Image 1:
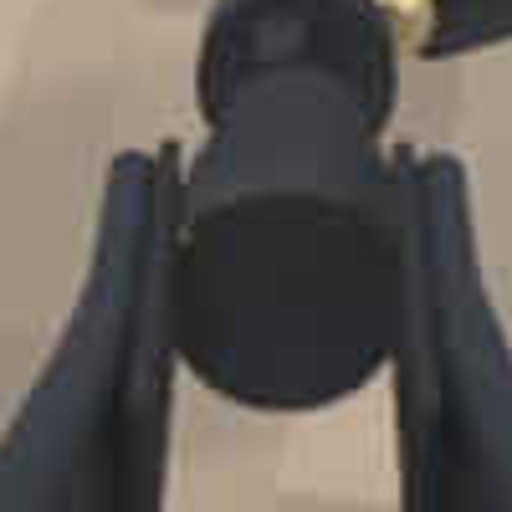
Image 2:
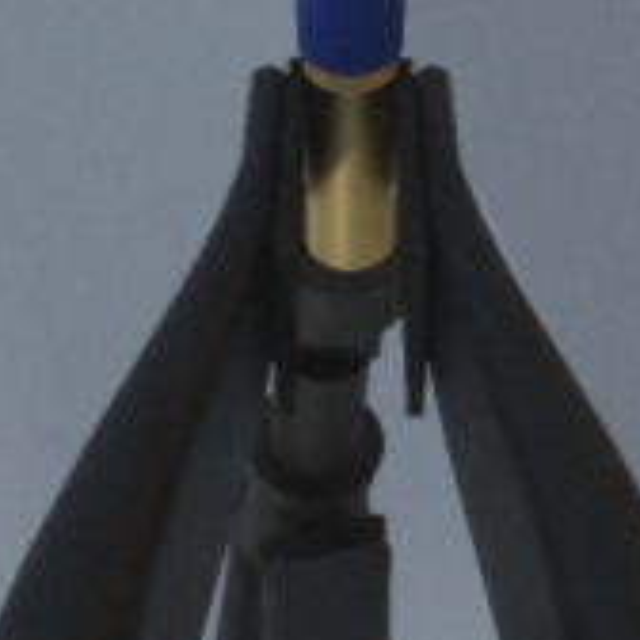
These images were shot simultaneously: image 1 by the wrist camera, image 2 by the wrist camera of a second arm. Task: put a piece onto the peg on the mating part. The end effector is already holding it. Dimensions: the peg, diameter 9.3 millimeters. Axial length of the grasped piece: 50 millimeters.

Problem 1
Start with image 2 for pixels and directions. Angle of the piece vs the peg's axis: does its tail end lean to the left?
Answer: yes
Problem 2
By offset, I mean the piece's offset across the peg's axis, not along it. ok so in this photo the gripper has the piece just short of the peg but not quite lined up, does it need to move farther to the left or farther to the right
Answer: farther to the right
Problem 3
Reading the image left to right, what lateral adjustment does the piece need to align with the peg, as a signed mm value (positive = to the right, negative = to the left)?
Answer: +2 mm
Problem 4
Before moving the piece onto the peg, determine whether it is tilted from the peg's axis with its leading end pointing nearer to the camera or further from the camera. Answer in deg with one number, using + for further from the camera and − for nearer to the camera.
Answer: 0
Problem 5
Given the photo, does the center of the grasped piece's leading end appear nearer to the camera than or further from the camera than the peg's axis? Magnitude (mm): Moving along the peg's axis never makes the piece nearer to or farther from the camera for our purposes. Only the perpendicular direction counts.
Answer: further, 8 mm
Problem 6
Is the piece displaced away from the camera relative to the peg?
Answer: Yes
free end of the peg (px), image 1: (385, 27)
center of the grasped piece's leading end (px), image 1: (298, 51)
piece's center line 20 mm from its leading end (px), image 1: (293, 136)
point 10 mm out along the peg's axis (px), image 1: (389, 73)
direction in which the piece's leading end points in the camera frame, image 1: [0.01, -0.22, 0.98]
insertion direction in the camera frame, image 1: [-0.01, -0.29, 0.96]
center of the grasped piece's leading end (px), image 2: (335, 231)
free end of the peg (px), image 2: (350, 251)
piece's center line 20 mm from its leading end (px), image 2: (322, 357)
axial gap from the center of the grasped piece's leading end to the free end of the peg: 5 mm
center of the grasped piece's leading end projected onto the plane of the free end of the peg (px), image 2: (335, 197)
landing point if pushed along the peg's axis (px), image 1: (298, 28)
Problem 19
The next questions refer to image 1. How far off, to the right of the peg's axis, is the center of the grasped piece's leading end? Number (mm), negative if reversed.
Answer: -8
